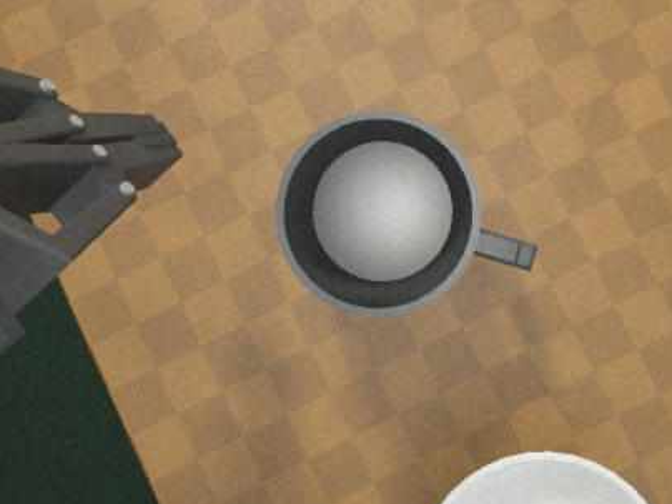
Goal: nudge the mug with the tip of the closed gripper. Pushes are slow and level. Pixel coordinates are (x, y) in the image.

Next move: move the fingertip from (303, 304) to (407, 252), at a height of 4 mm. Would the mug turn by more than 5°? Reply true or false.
true
